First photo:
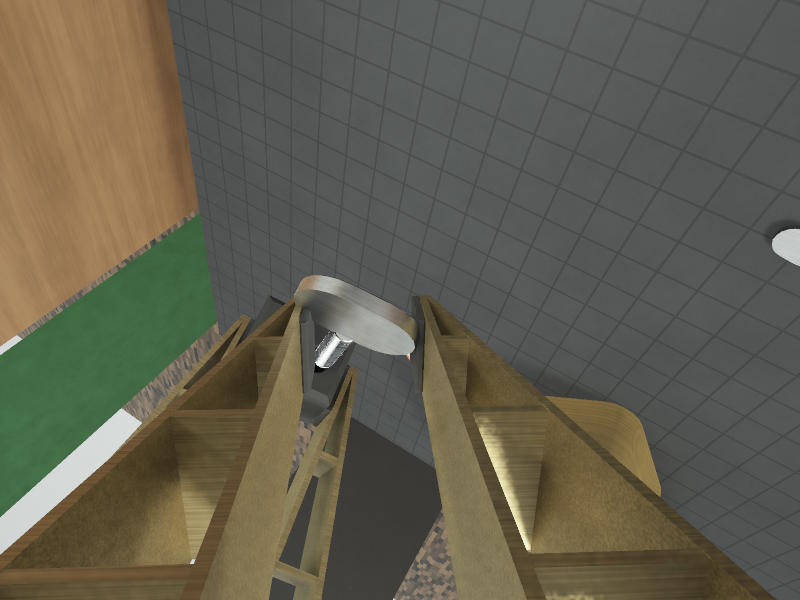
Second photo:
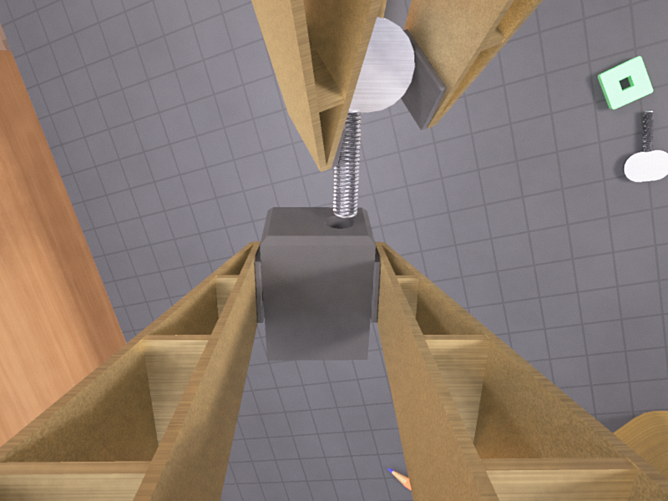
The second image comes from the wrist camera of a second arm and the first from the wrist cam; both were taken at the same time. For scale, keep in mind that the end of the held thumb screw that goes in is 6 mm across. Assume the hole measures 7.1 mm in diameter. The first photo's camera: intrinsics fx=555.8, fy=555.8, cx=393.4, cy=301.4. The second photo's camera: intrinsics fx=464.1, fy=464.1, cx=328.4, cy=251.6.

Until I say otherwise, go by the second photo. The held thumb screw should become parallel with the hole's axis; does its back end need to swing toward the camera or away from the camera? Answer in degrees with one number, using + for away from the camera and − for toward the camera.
0
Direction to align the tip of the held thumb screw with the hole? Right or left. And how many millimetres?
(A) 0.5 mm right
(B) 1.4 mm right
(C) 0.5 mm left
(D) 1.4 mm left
D
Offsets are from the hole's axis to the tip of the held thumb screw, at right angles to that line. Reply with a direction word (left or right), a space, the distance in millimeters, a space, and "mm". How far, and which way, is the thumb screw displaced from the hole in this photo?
right 1.4 mm
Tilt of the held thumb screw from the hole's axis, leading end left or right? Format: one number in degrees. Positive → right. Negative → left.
0
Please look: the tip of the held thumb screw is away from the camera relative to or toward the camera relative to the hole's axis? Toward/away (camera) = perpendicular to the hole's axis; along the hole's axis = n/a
Away
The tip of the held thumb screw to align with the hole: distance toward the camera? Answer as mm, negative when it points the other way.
+0.7
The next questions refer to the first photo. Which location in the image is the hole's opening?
(317, 359)
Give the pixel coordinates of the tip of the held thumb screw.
(324, 357)
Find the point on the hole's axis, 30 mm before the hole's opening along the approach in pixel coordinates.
(342, 325)
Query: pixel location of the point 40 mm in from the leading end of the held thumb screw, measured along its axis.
(364, 307)
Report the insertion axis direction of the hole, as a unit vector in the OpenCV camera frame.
[-0.31, 0.33, 0.89]
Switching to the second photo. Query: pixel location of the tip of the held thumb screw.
(345, 213)
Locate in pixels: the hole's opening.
(339, 222)
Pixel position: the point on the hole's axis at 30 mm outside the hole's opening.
(343, 97)
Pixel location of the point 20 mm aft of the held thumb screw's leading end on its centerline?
(347, 132)
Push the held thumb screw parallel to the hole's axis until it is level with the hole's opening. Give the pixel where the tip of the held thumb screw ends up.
(344, 220)
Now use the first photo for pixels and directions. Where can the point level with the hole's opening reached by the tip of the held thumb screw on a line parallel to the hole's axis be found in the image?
(322, 359)
